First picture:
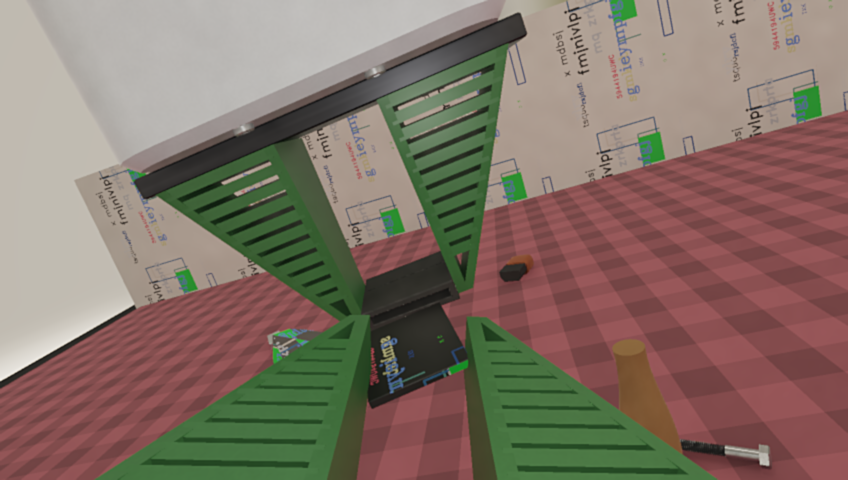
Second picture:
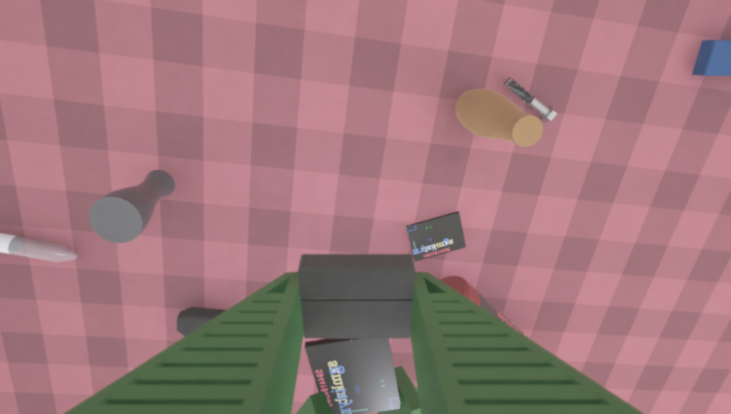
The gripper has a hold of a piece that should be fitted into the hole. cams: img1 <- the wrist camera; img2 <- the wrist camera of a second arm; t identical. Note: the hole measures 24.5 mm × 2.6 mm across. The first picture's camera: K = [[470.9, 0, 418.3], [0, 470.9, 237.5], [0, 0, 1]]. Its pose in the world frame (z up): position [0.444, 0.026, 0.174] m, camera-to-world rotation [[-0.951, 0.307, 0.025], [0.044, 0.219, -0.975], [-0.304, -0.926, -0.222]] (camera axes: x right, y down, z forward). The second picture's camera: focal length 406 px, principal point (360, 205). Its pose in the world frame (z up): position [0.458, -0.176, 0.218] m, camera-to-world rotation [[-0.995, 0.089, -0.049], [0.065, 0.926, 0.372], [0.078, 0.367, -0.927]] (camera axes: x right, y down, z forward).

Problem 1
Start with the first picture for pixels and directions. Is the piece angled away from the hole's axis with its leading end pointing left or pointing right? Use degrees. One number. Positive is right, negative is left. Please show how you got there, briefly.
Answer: Leading end at (401, 321)
30 mm back along its center line: (419, 378)
If it were straight, that would be at (401, 391)
The difference has a component of 18.3 px right
At about 4.5 px/mm, that's 18.3 / 4.5 = 4.1 mm
Its tail end leans asin(4.1 / 30) = 8° that way, so its leading end points left
Answer: -8
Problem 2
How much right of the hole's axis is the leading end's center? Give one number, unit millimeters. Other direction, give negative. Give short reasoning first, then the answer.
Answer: Leading end at (401, 321), hole at (410, 307)
Gap along the axis ≈ 4.2 mm
Pushed straight in, it lands at (401, 314)
Its miss has a component of 9.0 px left
Scale that way ≈ 3.45 px/mm
Offset = 9.0 / 3.45 = 2.6 mm
Answer: -2.6
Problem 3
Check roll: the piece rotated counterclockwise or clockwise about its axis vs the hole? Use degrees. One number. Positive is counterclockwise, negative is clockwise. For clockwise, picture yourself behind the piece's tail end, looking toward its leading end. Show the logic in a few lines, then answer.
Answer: Across its leading end, its midline runs from (362, 338) to (440, 304)
Matched to the hole, that would run from (362, 339) to (440, 303)
So it's rolled about 2° clockwise
Answer: -2
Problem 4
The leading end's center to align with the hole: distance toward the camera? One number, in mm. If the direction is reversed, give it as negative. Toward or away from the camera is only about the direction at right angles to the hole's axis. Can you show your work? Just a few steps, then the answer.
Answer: The first picture: leading end at (401, 321), hole at (410, 307)
The second picture: leading end at (345, 337), hole at (357, 330)
Let g be the gap along the axis, d the offset away from the first picture's camera, and s the offset to the right in the first picture
s ≈ -2.6 mm
In the first picture it looks 3.9 mm out along the axis: 0.49 g + 0.87 d + 0.02 s = 3.9
In the second picture it looks 2.1 mm out along the axis: 0.69 g - 0.68 d - 0.26 s = 2.1
Solving: g = 4.2 mm, d = 2.2 mm
Answer: 2.2
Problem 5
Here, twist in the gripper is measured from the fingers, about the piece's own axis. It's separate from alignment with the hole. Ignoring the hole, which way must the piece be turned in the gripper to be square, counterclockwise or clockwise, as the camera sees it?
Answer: It must be turned clockwise in the gripper.
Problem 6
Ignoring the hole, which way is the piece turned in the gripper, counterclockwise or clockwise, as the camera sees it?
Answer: It's turned counterclockwise in the gripper.
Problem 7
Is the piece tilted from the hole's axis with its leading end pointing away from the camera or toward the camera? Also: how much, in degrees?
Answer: Away, 6°
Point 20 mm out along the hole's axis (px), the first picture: (411, 346)
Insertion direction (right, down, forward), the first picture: [-0.03, -0.36, 0.93]
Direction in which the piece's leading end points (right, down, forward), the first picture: [-0.17, -0.26, 0.95]
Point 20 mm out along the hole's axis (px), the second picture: (357, 377)
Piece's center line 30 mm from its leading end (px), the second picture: (362, 407)
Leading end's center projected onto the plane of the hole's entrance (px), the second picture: (345, 327)
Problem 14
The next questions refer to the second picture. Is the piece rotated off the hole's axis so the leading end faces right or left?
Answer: Left
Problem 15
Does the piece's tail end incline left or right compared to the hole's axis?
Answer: Right
